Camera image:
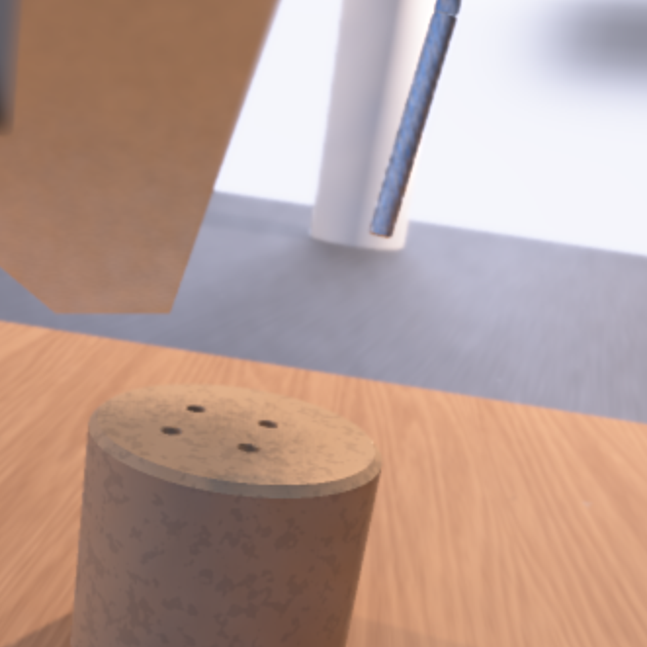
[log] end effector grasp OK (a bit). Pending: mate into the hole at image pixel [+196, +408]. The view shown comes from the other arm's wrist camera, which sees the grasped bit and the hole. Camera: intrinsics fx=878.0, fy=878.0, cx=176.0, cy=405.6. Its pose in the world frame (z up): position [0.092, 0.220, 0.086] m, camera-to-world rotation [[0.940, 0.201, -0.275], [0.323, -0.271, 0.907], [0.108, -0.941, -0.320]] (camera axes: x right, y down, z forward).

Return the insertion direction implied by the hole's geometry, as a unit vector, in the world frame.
[0.00, 0.00, -1.00]
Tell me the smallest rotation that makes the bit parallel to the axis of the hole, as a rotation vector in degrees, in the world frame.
[3, -6, 0]
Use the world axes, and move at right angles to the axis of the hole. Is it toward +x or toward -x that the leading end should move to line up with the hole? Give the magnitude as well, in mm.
-x, 26 mm
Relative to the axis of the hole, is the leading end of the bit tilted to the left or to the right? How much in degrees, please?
left, 6.4°
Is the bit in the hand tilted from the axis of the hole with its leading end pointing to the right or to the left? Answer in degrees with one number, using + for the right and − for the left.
-6.4
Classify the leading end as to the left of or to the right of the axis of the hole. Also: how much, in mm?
right, 22 mm
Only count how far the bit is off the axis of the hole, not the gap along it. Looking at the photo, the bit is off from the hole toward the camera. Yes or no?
Yes
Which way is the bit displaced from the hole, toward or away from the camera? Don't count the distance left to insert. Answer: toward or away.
toward
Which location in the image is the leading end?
(379, 235)
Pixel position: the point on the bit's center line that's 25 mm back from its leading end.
(443, 19)
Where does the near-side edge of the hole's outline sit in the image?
(194, 411)
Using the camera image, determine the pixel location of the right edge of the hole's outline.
(205, 410)
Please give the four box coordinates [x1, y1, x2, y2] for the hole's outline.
[186, 405, 205, 412]
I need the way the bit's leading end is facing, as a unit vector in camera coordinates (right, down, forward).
[-0.22, 0.93, 0.30]
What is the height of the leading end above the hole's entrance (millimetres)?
34 mm
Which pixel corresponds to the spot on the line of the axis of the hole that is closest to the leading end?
(221, 197)
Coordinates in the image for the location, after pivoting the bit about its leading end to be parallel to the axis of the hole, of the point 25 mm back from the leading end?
(419, 14)
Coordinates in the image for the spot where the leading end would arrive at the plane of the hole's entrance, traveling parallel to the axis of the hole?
(333, 488)
